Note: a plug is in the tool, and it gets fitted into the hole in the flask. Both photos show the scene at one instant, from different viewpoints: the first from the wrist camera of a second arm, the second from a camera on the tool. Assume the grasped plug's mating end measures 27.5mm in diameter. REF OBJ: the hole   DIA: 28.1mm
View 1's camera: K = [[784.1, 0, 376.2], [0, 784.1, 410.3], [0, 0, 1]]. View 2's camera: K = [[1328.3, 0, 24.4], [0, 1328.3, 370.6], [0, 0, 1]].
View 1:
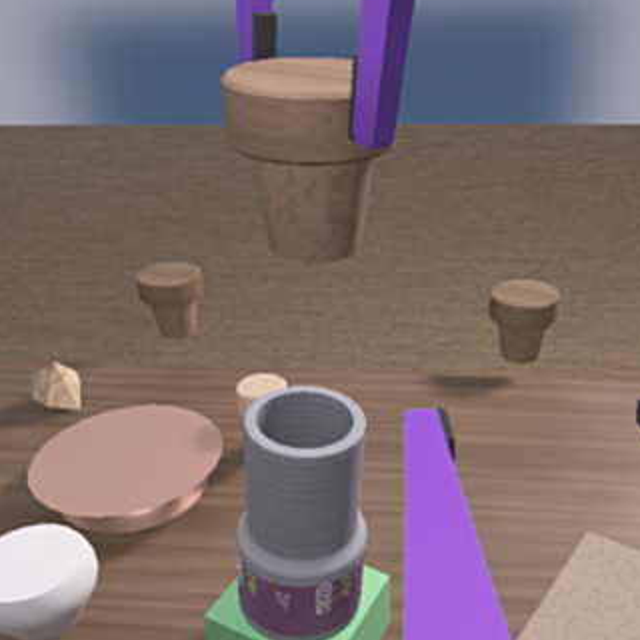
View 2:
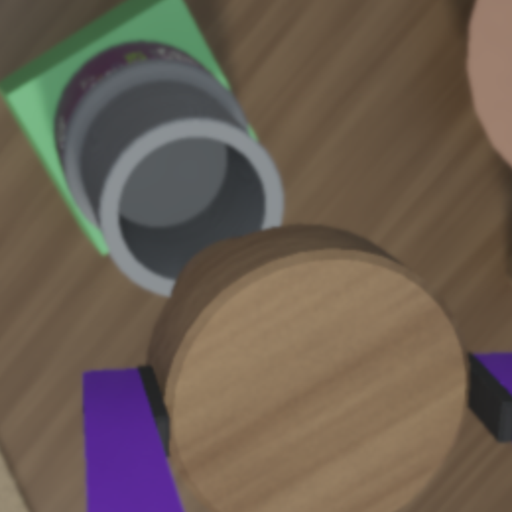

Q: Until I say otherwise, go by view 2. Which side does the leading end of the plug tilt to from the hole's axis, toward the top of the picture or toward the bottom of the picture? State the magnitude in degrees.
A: Down, 2°
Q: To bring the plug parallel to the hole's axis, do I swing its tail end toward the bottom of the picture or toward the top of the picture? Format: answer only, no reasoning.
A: Down
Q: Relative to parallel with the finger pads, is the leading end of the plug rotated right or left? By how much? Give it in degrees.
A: Left, 3°
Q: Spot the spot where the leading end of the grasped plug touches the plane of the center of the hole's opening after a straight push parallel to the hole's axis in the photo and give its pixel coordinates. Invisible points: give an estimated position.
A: (181, 211)
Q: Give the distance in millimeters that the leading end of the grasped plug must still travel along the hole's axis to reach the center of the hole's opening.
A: 54.2 mm
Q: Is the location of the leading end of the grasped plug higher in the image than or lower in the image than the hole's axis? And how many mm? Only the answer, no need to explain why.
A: Lower, 0.1 mm
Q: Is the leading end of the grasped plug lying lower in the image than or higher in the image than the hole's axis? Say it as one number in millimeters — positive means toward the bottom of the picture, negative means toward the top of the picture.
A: +0.1
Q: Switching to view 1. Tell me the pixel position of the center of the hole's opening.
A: (305, 418)
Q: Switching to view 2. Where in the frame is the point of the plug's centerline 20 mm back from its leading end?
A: (276, 351)
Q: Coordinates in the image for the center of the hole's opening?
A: (192, 210)
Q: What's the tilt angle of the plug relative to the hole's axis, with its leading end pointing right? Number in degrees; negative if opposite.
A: -3
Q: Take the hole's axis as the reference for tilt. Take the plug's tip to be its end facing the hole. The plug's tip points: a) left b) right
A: a
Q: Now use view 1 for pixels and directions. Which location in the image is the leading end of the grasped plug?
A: (314, 244)
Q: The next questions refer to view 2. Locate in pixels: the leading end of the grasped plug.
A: (240, 307)
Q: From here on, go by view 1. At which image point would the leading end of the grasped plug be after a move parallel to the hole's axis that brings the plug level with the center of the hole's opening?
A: (309, 422)
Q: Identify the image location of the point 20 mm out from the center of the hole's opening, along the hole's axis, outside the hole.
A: (307, 359)
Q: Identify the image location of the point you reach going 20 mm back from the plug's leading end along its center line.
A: (312, 162)
